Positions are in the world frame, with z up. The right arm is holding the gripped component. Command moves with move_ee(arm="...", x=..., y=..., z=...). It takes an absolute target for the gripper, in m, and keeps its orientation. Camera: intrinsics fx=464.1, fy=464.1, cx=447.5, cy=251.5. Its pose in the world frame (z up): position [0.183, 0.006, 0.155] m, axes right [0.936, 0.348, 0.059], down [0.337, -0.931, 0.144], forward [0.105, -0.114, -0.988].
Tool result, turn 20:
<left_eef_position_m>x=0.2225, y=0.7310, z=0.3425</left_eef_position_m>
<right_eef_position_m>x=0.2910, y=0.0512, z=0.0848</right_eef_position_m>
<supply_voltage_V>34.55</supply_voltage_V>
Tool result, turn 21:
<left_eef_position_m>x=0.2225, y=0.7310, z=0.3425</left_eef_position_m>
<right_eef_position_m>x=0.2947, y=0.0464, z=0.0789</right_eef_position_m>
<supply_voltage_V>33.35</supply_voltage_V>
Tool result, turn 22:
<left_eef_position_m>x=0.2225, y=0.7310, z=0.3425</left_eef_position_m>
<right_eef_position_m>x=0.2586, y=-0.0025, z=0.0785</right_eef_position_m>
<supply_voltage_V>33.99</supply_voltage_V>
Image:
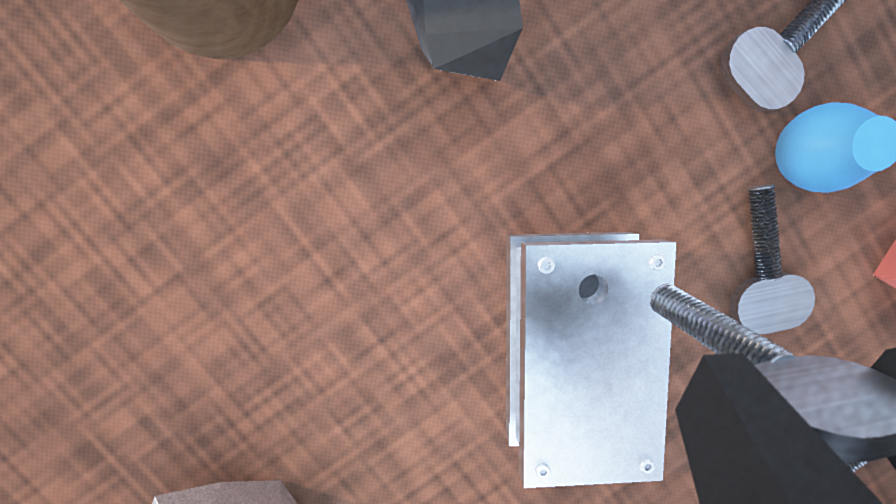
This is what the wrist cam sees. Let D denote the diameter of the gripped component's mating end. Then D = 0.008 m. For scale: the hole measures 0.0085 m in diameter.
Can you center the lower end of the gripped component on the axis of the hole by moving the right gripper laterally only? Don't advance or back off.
move_ee(arm="right", x=0.2492, y=-0.0079, z=0.0785)
